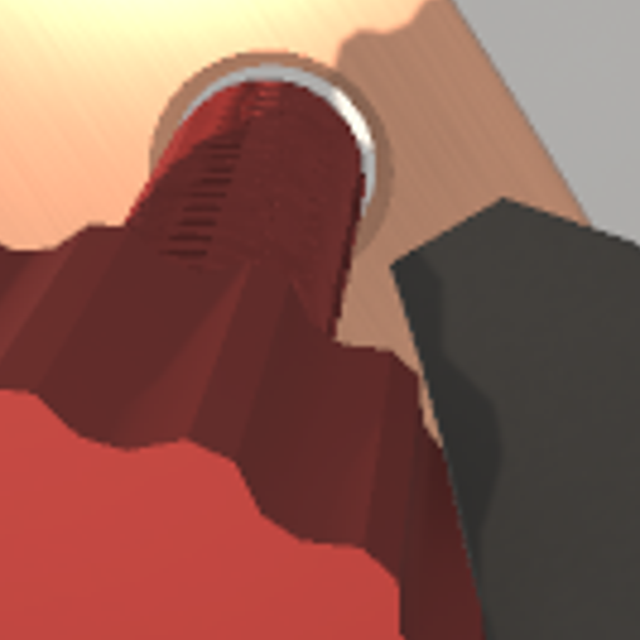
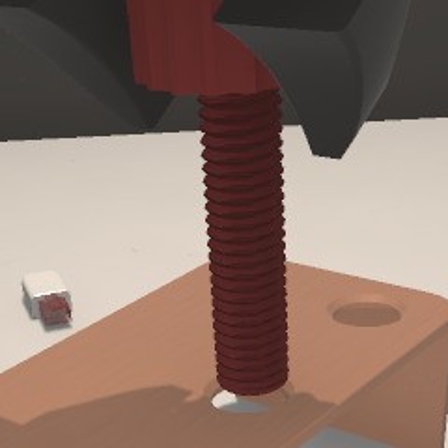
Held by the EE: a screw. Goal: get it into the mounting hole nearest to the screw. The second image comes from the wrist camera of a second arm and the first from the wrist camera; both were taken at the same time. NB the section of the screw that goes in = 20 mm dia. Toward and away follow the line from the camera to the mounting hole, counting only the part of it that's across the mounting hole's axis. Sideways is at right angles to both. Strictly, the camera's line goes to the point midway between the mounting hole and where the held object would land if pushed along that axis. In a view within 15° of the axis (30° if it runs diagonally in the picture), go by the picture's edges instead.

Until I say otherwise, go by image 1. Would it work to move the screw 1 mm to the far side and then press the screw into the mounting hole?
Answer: Yes. It's already straight, so go ahead.
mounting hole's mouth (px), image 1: (269, 172)
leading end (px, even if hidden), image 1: (268, 171)
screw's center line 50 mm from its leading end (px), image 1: (183, 389)
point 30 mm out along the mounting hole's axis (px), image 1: (220, 271)
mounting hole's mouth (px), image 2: (248, 390)
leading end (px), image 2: (252, 379)
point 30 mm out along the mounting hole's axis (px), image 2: (246, 287)
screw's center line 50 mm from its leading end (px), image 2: (244, 200)
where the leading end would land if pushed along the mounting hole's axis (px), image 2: (253, 390)
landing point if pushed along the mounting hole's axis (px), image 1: (273, 161)
